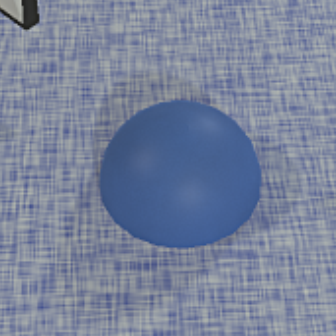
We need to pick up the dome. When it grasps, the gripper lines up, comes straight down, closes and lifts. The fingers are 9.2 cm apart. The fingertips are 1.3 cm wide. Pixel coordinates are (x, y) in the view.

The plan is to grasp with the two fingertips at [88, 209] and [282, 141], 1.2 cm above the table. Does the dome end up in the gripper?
Yes.
